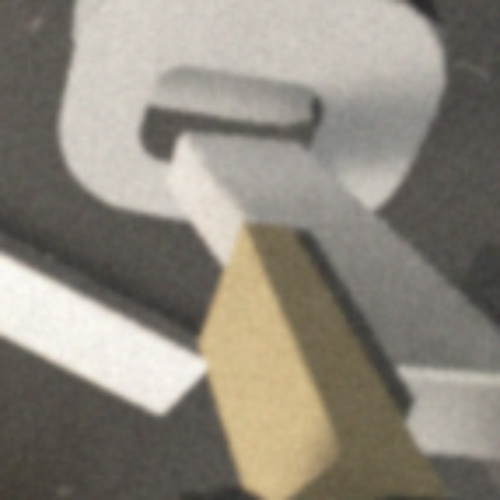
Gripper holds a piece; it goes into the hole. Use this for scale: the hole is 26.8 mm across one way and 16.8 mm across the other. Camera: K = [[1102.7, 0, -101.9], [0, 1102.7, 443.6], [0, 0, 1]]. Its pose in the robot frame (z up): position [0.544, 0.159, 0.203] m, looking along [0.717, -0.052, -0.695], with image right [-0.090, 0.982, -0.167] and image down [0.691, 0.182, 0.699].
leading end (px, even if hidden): (233, 165)
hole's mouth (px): (229, 124)
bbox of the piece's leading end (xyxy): [170, 135, 297, 195]
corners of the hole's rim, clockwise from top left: (157, 60), (335, 89), (296, 185), (131, 157)
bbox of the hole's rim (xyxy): [131, 60, 335, 185]
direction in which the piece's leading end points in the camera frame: [-0.04, -0.55, 0.84]
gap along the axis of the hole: 8.6 mm
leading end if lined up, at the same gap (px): (231, 153)
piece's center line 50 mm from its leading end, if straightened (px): (251, 382)

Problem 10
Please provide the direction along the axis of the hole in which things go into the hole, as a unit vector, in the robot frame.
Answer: [0.00, 0.00, -1.00]

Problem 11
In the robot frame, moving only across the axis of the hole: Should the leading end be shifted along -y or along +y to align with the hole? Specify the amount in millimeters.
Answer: -y, 0.9 mm

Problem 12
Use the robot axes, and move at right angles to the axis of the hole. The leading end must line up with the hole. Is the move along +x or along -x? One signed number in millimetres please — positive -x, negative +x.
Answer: 2.0

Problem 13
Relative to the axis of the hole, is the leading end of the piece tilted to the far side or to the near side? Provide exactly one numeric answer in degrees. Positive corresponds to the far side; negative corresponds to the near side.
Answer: 9

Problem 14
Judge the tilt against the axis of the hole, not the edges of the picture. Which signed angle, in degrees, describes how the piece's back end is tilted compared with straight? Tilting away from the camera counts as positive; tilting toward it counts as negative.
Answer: -9°

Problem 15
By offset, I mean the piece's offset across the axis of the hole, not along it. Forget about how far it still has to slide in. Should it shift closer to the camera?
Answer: Yes

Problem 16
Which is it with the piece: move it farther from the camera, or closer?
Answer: Move it closer to the camera, 2.2 mm.

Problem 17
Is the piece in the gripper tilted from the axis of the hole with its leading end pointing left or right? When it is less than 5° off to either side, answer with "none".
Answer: left

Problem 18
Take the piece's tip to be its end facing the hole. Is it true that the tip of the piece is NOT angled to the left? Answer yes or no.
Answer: no

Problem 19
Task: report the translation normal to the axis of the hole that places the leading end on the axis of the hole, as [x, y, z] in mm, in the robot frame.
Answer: [-2.0, -0.9, 0.0]
